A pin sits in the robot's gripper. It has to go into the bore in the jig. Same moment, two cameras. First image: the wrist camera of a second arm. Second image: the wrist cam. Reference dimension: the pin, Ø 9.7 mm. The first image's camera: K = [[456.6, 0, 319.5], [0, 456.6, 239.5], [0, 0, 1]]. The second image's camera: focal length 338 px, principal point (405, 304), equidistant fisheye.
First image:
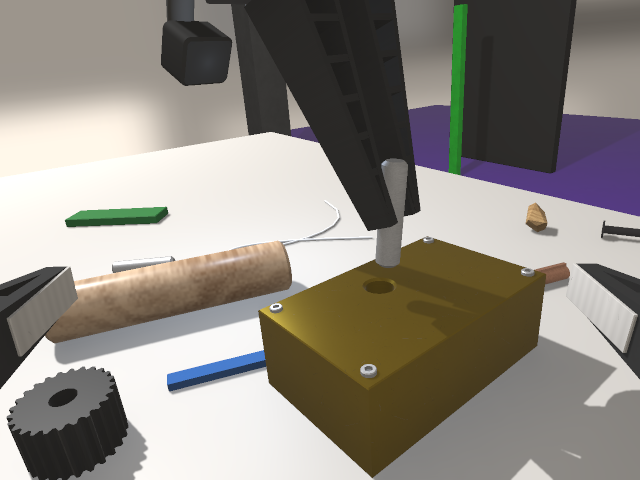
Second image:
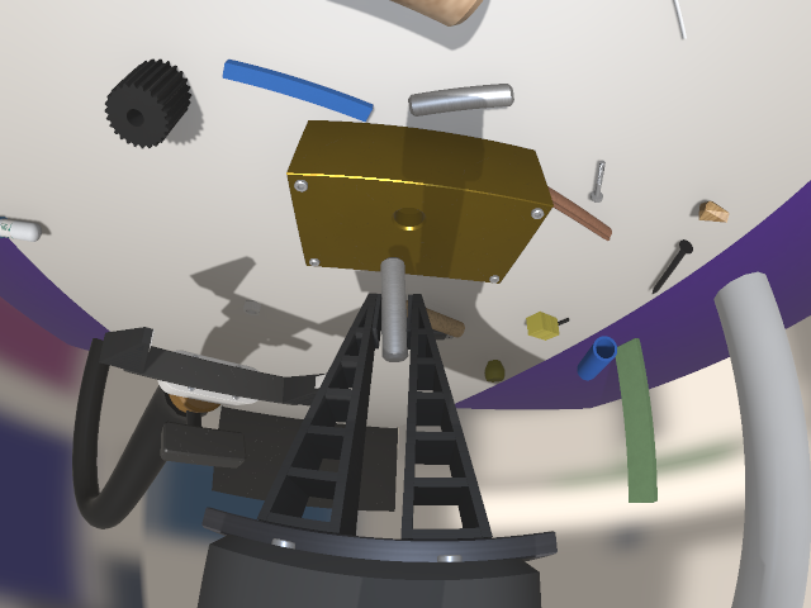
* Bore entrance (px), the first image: (379, 285)
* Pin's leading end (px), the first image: (387, 264)
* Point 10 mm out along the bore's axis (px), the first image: (378, 264)
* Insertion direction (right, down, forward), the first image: [0.08, 0.92, 0.38]
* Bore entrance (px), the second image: (409, 219)
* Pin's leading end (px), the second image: (392, 261)
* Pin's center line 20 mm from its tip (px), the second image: (393, 305)
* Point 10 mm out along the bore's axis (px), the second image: (408, 238)
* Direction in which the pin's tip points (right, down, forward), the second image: [-0.04, -0.92, 0.40]
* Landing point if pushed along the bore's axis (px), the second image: (394, 232)
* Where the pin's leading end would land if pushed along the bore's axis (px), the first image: (388, 297)

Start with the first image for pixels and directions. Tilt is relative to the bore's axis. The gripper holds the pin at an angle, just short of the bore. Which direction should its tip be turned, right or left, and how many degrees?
Right, 5.0 degrees

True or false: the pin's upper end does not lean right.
false

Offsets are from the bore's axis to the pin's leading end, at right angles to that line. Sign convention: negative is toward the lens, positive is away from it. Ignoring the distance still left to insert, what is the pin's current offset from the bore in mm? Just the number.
-10.7

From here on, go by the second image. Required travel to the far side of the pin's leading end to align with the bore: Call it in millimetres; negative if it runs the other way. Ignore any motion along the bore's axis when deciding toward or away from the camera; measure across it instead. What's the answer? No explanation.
-9.5

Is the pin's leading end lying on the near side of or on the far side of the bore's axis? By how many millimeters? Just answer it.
9.5 mm to the far side
